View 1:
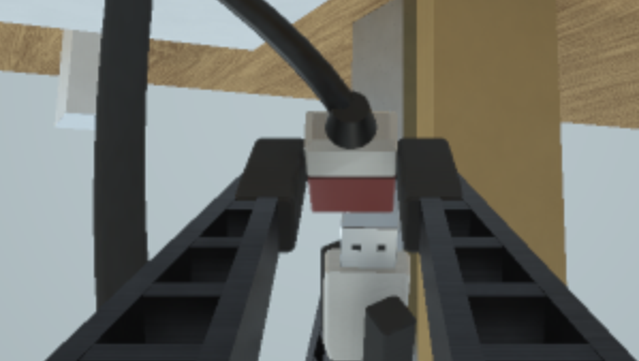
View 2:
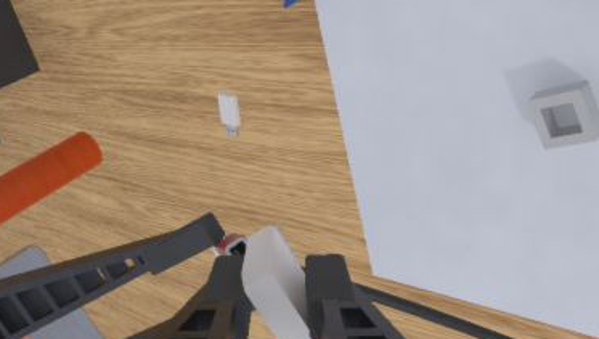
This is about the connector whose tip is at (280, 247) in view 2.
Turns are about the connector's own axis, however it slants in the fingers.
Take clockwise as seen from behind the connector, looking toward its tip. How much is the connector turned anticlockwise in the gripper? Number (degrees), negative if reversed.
31
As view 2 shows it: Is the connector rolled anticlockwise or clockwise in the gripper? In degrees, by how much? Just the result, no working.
31° anticlockwise
